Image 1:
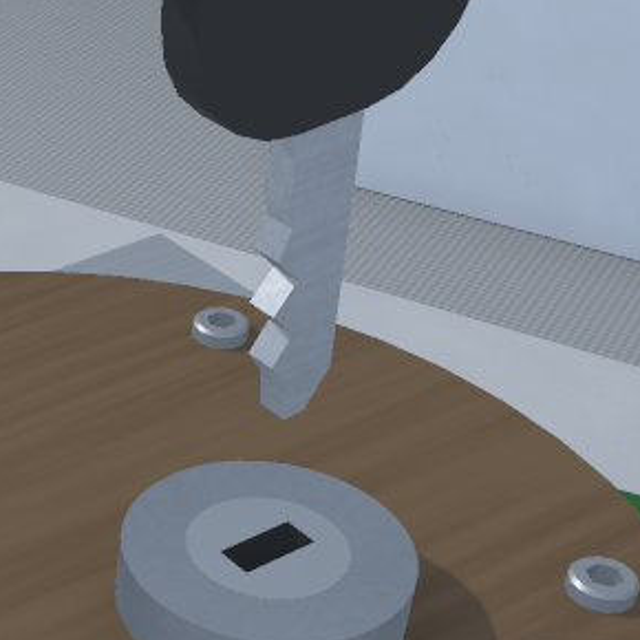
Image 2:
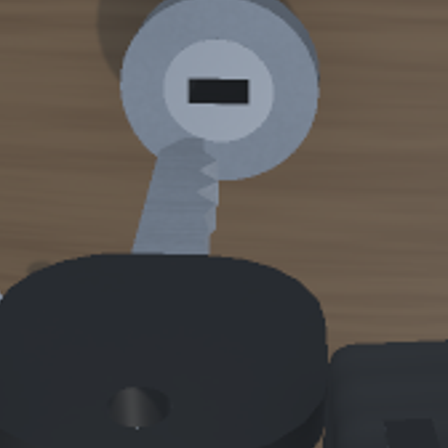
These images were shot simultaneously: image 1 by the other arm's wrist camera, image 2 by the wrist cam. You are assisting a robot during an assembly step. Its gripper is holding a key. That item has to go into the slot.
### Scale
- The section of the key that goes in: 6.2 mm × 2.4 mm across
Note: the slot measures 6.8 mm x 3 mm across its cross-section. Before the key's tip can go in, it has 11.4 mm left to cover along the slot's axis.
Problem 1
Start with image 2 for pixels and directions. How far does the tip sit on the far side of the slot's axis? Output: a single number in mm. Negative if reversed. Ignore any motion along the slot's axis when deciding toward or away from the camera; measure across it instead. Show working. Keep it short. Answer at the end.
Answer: Image 2: tip at (194, 149), slot at (218, 91)
Image 1: tip at (281, 406), slot at (267, 547)
Let g be the gap along the axis, d the offset away from image 2's camera, and s the offset to the right in image 2
s ≈ -0.6 mm
In image 2 it looks 6.3 mm out along the axis: 0.38 g + 0.93 d + 0.01 s = 6.3
In image 1 it looks 10.2 mm out along the axis: 0.78 g + 0.53 d - 0.32 s = 10.2
Solving: g = 11.4 mm, d = 2.1 mm
Final answer: 2.1

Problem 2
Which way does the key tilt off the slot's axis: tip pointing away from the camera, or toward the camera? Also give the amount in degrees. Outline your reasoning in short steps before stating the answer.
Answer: If it were straight, the key would be seen about 26° from end-on
It's seen about 25° from end-on
Its rear end leans 26 - 25 = 1° toward the camera, so its tip points away from the camera
Final answer: 1° away

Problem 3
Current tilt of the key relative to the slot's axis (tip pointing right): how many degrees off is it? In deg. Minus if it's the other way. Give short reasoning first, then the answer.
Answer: Tip at (194, 149)
30 mm back along its center line: (161, 317)
If it were straight, that would be at (139, 316)
The difference has a component of 21.2 px right
At about 13.74 px/mm, that's 21.2 / 13.74 = 1.5 mm
Its rear end leans asin(1.5 / 30) = 3° that way, so its tip points left
Final answer: -3

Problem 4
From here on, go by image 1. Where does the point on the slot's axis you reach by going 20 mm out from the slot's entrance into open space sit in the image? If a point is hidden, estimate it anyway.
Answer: (304, 322)

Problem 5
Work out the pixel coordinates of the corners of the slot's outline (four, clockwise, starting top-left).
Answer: (219, 551), (287, 521), (315, 542), (246, 573)

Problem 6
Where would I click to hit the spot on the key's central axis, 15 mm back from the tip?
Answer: (302, 227)

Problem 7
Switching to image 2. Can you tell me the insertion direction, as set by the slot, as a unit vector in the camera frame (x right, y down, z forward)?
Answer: [0.09, -0.28, 0.96]

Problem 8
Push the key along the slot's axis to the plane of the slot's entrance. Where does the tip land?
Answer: (208, 106)

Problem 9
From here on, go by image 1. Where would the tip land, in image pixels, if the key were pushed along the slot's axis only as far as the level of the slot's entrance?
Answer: (262, 528)
